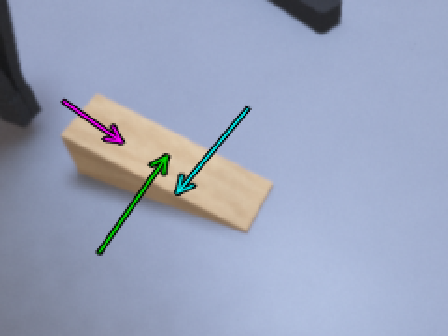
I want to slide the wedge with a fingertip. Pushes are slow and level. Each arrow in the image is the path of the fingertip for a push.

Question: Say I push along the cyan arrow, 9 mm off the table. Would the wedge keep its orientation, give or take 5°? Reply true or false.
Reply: false
